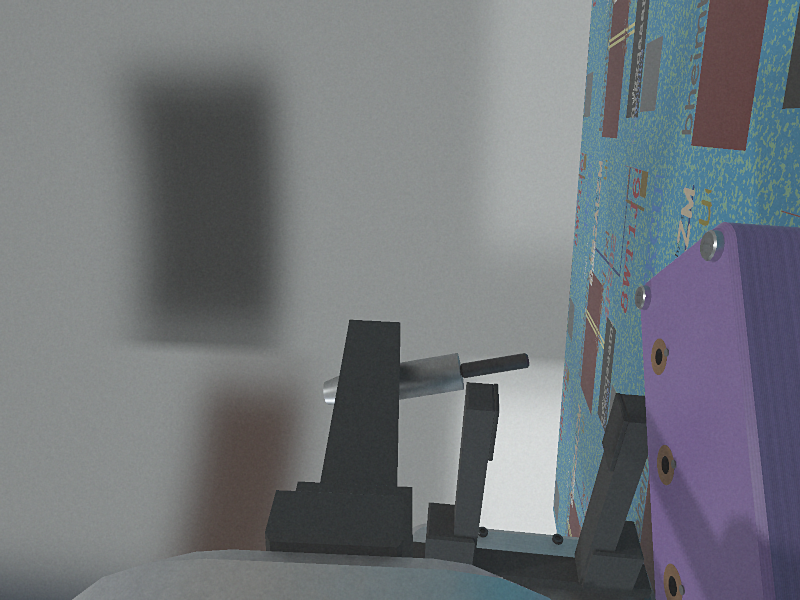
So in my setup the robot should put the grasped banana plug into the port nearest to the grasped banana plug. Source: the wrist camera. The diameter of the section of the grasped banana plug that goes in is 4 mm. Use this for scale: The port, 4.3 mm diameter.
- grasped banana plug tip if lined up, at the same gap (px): (530, 347)

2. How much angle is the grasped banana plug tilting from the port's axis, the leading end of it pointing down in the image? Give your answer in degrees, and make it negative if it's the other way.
-13.8

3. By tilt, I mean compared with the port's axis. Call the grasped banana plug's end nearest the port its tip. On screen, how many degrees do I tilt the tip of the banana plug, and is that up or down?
13.8°, down
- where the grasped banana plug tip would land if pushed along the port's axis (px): (655, 369)
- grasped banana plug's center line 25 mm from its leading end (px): (434, 375)
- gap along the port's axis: 33.0 mm
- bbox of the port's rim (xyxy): [655, 348, 662, 365]

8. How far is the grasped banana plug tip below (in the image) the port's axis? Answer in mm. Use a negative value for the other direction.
3.3
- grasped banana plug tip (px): (528, 360)

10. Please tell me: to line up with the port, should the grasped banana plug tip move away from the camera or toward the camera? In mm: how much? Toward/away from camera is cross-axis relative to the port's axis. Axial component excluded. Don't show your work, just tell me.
2.0 mm toward

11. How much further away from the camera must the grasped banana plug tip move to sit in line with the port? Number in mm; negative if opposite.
-2.0

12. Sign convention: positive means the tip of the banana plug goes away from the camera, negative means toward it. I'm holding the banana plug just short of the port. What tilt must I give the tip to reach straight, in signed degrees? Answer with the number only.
8.7

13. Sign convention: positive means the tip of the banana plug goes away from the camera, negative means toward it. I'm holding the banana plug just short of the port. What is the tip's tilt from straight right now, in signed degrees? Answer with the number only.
-8.7
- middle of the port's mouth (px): (658, 356)
